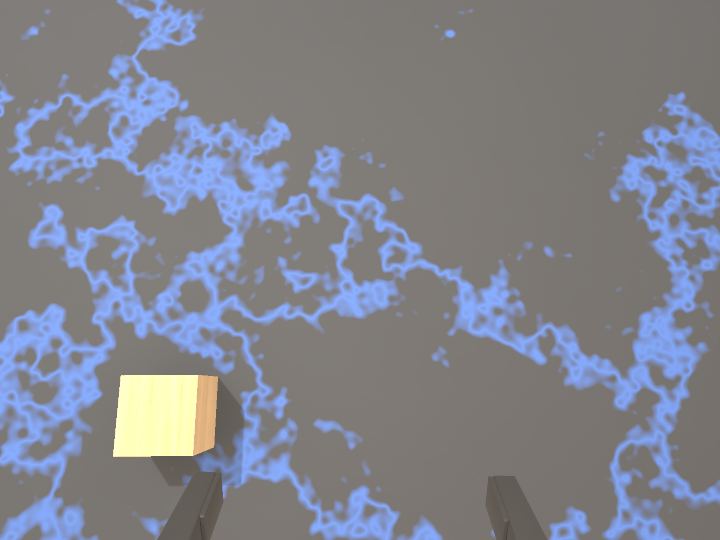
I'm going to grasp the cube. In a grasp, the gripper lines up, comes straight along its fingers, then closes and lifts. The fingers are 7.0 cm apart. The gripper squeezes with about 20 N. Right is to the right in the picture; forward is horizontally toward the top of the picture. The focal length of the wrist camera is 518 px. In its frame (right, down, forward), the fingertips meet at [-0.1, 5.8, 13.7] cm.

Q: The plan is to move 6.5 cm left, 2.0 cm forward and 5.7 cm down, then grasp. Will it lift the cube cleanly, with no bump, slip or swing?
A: Yes

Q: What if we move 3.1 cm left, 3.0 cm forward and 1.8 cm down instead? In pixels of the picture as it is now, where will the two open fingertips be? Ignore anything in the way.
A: [144, 373] and [369, 376]

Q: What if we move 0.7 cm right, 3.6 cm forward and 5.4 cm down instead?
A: [282, 359] and [465, 362]

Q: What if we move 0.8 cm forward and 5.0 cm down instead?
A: [258, 437] and [451, 440]
